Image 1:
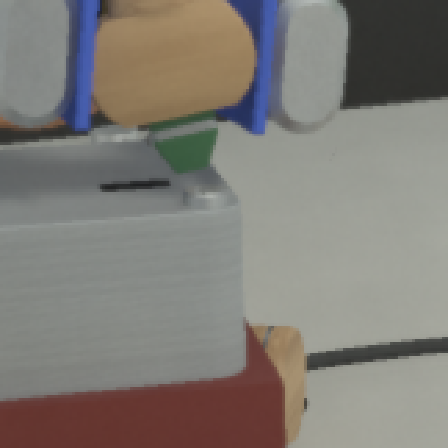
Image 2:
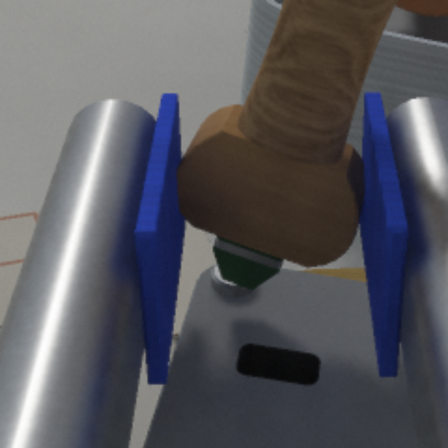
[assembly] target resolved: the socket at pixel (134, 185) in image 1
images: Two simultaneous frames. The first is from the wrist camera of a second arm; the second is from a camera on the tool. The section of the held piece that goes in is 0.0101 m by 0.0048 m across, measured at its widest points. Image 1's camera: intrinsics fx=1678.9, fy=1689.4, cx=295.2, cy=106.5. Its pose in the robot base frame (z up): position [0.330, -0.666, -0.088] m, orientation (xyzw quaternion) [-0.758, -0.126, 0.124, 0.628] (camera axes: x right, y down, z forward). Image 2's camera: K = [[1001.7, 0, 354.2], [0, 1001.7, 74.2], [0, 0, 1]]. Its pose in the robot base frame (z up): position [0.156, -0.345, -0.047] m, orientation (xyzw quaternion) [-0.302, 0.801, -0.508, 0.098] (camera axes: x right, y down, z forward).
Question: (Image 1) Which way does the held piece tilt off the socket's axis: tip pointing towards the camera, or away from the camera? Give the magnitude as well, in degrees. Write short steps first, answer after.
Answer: If it were straight, the held piece would be seen about 78° from end-on
It's seen about 76° from end-on
Its upper end leans 78 - 76 = 2° towards the camera, so its tip points away from the camera
Answer: away, 2 degrees
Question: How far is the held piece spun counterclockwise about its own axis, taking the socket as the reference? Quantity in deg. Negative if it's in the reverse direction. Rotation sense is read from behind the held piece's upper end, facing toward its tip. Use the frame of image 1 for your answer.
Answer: -4
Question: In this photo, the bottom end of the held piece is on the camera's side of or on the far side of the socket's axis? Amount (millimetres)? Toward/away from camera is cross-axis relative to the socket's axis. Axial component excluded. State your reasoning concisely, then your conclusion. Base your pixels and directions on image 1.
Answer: Image 1: tip at [192, 168], socket at [134, 185]
Image 2: tip at [239, 279], socket at [278, 364]
Let g be the gap along the axis, d the offset away from image 1's camera, and s the offset to the right in image 1
s ≈ 9.1 mm
In image 1 it looks 2.1 mm out along the axis: 0.97 g + 0.22 d = 2.1
In image 2 it looks 10.9 mm out along the axis: 0.72 g - 0.69 d + 0.1 s = 10.9
Solving: g = 4.4 mm, d = -9.9 mm
Answer: camera's side, 9.9 mm
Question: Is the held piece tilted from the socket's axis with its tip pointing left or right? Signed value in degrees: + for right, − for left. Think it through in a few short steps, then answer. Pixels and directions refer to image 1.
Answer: Tip at [192, 168]
20 mm back along its center line: [164, 42]
If it were straight, that would be at [187, 39]
The difference has a component of 22.3 px left
At about 6.62 px/mm, that's 22.3 / 6.62 = 3.4 mm
Its upper end leans asin(3.4 / 20) = 10° that way, so its tip points right
Answer: 10
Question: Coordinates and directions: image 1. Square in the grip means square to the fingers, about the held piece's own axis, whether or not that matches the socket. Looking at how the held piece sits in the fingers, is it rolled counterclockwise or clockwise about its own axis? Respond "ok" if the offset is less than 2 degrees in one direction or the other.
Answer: clockwise
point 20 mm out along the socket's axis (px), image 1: [128, 60]
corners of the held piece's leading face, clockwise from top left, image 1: [175, 170], [207, 163], [209, 167], [176, 174]
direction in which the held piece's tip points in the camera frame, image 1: [0.19, 0.96, 0.22]
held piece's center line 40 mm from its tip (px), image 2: [322, 47]
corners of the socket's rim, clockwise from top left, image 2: [241, 341], [321, 355], [317, 387], [233, 373]
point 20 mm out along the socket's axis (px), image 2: [296, 249]
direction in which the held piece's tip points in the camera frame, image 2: [-0.32, 0.83, 0.45]
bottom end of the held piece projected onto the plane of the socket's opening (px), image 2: [236, 302]
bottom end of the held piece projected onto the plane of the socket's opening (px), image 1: [193, 197]
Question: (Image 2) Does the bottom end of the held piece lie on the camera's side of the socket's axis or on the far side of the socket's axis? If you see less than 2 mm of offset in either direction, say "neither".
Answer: far side
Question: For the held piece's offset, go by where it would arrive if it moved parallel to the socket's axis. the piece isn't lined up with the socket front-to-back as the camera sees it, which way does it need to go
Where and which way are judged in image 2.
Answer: forward, toward the camera
